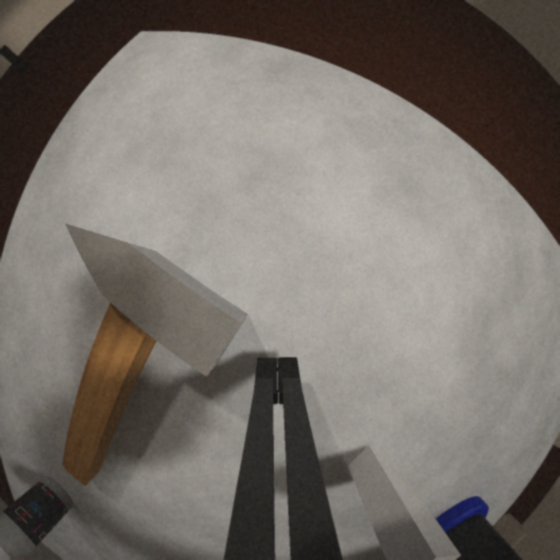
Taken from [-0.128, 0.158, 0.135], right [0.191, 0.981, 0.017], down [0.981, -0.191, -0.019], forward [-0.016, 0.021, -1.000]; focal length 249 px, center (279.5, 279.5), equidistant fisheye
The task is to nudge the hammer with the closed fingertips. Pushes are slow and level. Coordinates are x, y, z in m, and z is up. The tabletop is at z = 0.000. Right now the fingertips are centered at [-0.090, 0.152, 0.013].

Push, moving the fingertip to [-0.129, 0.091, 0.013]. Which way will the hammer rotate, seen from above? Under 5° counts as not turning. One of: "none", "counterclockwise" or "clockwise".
none

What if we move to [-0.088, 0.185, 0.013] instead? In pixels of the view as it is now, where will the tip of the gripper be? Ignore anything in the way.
[342, 351]

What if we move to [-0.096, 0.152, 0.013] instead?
[274, 349]
